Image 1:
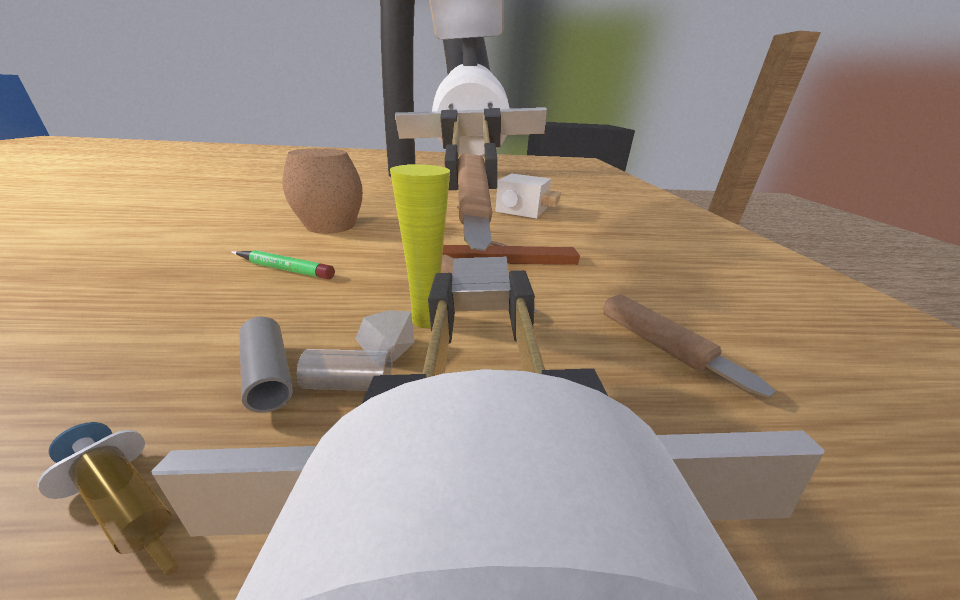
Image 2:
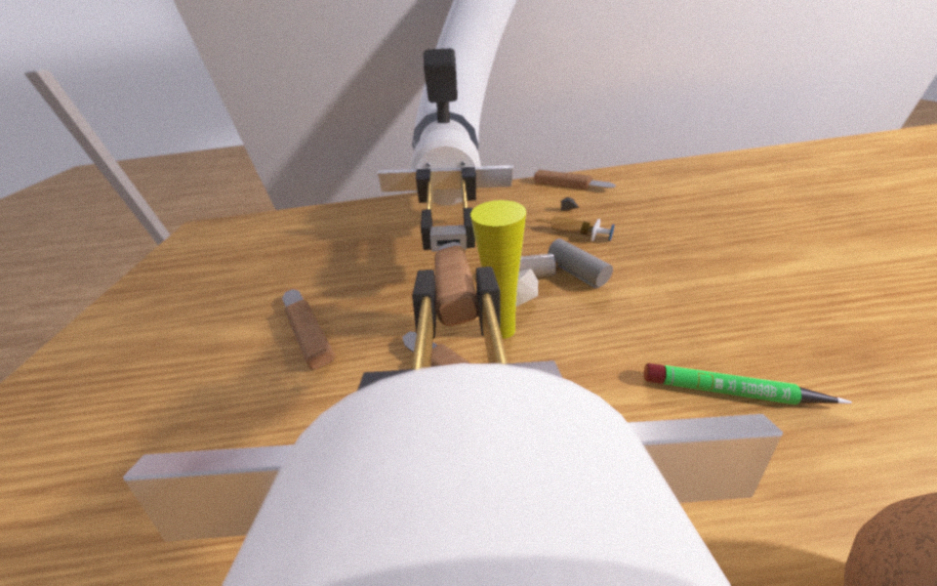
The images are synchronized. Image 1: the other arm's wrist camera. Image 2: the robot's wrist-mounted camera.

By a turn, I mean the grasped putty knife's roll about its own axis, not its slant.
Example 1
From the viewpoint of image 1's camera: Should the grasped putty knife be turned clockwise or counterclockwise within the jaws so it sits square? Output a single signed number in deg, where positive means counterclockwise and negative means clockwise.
13
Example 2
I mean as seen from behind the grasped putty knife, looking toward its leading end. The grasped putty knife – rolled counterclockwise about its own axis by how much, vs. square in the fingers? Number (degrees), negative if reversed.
13
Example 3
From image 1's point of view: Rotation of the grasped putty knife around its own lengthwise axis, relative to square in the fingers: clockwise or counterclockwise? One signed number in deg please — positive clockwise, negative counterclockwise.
13
